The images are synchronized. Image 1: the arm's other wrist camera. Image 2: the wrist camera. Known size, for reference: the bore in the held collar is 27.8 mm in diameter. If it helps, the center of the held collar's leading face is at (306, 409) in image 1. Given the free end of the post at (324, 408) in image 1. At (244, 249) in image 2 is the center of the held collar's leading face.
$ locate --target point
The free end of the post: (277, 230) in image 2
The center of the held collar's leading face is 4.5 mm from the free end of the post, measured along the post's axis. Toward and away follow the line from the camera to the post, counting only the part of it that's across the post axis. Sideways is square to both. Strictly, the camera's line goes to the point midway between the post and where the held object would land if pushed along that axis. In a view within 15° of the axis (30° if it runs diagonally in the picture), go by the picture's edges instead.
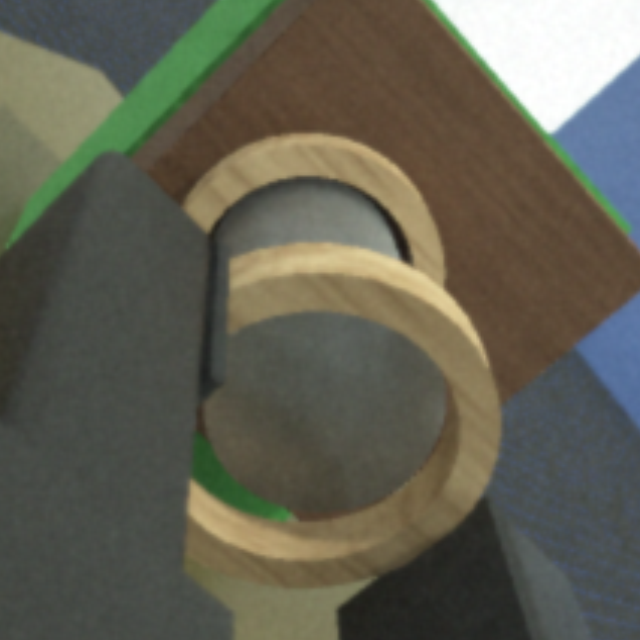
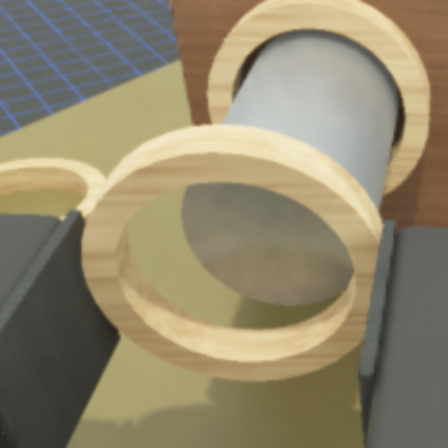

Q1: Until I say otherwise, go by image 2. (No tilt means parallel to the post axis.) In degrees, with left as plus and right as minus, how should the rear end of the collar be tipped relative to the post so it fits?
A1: +6°
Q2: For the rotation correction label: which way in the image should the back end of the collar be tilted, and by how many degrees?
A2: Left, 6°
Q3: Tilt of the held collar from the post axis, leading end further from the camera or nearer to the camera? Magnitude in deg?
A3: Nearer, 2 degrees
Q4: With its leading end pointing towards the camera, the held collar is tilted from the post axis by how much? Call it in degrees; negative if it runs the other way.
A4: 2
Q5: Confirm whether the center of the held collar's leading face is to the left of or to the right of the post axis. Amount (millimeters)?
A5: Left, 3 mm
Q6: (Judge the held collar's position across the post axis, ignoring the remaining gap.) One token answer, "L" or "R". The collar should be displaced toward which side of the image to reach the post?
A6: R
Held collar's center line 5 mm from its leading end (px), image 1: (309, 438)
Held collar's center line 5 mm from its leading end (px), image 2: (239, 274)
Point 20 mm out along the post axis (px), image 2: (242, 329)
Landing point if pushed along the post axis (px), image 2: (252, 229)
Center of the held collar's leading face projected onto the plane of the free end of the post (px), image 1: (303, 388)
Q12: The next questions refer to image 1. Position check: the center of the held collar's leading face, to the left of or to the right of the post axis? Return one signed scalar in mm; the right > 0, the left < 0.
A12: -2
